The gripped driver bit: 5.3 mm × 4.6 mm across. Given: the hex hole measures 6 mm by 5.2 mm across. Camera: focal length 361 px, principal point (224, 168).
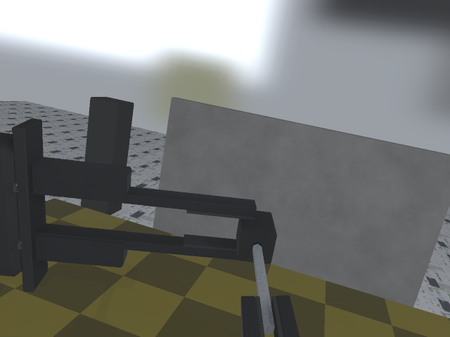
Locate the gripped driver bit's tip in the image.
(256, 247)
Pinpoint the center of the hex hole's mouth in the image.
(256, 247)
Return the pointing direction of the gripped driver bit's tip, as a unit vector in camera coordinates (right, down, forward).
[0.00, -0.35, 0.94]
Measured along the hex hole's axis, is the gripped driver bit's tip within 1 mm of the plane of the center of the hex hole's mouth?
Yes
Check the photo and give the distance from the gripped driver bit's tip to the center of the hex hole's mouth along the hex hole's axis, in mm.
0.2 mm
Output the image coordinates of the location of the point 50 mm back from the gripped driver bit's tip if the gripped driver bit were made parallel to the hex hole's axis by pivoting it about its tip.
(266, 316)
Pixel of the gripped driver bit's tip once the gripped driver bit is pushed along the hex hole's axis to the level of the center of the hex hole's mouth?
(256, 247)
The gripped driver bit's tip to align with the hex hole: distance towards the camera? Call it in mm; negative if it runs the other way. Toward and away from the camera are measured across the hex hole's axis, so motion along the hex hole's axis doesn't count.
0.3
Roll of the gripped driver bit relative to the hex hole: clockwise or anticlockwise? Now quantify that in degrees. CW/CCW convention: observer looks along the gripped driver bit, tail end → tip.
Hard to tell from this view: probably between 22 deg clockwise and 6 deg anticlockwise. I'd look again from closer, or from another side.
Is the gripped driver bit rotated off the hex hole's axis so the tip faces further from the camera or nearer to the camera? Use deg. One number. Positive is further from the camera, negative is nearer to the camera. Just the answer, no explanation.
0
